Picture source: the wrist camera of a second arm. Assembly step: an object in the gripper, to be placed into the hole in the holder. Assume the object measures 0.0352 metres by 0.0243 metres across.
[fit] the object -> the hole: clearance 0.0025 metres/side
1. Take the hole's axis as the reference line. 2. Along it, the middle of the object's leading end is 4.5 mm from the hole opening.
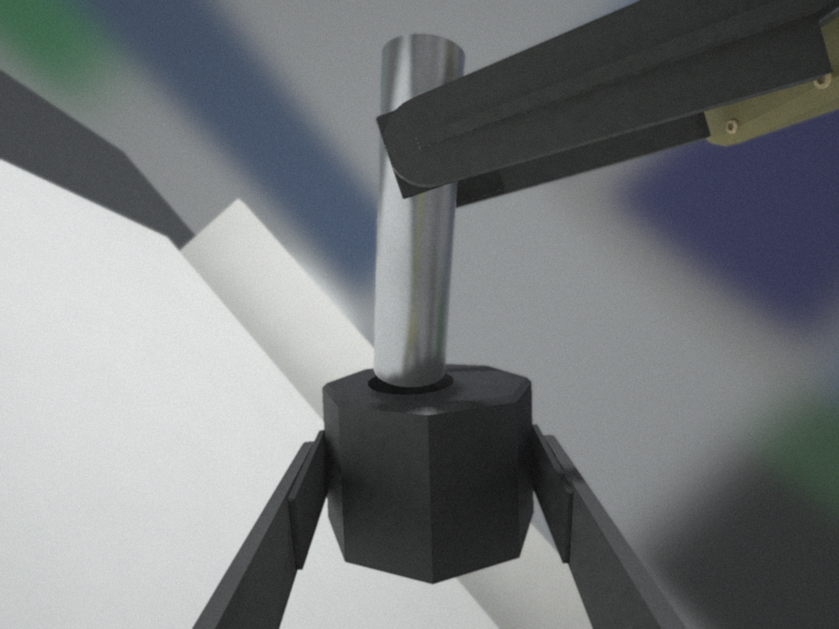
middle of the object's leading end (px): x=409, y=367
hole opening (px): x=410, y=380
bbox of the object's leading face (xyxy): [373, 351, 445, 387]
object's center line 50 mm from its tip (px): x=416, y=216
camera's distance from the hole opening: 15.0 cm
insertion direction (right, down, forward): [0.03, 1.00, 0.06]
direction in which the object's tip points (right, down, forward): [-0.05, 0.97, 0.22]
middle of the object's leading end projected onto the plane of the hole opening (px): x=410, y=380
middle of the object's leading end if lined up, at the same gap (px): x=410, y=367
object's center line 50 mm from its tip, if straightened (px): x=404, y=218
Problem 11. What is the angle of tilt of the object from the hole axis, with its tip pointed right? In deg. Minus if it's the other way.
-4
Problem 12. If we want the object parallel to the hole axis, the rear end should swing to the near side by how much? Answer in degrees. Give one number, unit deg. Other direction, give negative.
-9
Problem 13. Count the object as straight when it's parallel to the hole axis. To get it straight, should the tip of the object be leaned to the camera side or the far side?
Lean it 9° to the camera side.
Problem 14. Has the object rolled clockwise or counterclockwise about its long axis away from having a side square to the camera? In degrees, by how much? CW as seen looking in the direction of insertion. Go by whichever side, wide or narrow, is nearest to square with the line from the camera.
clockwise, 1 degree
